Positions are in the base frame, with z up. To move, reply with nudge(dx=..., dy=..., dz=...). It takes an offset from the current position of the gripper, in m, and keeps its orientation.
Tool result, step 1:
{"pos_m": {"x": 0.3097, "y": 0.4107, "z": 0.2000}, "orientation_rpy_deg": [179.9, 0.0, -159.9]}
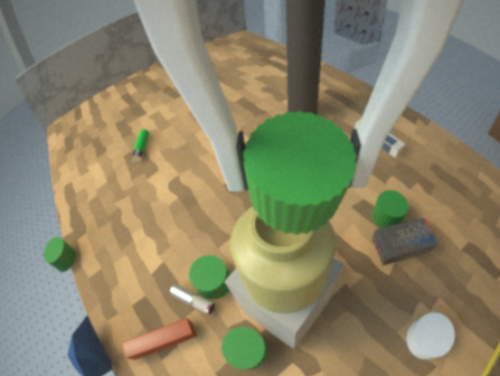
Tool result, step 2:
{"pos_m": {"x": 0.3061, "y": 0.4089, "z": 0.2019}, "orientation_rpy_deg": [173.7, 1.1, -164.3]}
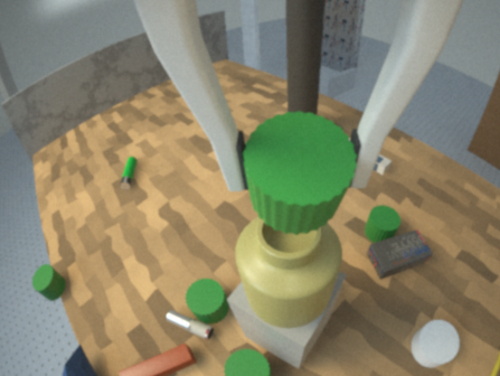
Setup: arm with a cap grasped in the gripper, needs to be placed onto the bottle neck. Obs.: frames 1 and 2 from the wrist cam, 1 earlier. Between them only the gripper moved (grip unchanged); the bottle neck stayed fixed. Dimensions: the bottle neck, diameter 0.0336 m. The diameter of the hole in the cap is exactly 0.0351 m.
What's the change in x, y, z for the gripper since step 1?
{"x": -0.0036, "y": -0.0018, "z": 0.0019}
